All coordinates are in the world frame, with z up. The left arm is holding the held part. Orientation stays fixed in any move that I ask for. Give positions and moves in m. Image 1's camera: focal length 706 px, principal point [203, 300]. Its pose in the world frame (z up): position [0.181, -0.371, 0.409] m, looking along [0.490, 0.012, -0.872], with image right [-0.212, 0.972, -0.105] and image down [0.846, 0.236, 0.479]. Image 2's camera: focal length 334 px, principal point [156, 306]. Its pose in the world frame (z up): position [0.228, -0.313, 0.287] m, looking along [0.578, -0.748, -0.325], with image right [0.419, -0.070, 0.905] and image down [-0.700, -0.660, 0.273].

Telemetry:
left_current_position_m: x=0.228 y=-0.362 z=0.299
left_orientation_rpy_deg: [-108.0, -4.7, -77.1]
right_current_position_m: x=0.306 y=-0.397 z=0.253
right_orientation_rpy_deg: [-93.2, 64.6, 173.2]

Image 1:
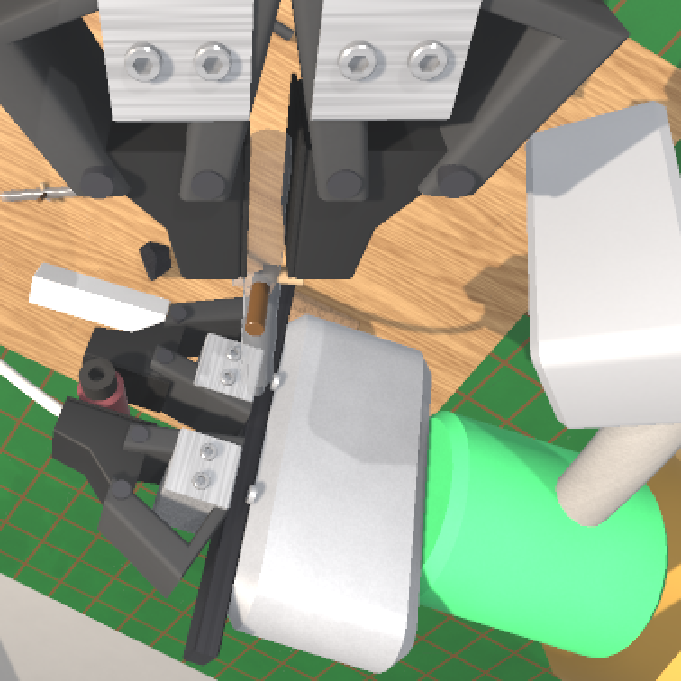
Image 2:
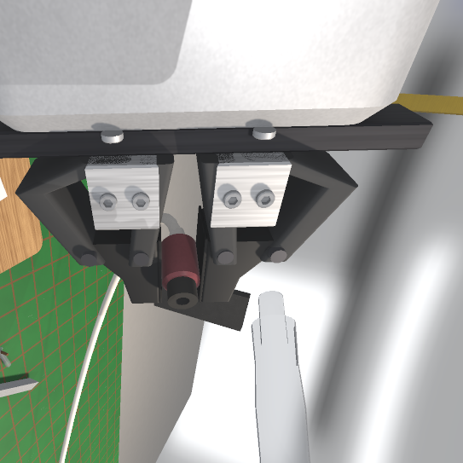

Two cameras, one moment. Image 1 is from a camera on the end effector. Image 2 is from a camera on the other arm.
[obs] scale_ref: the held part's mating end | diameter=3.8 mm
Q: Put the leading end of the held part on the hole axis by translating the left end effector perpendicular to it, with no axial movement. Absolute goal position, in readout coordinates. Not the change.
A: x=0.229 y=-0.404 z=0.285
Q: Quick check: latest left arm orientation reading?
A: [-108.0, -4.7, -77.1]
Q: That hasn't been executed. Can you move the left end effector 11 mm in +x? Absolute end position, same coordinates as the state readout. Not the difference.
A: x=0.239 y=-0.362 z=0.299
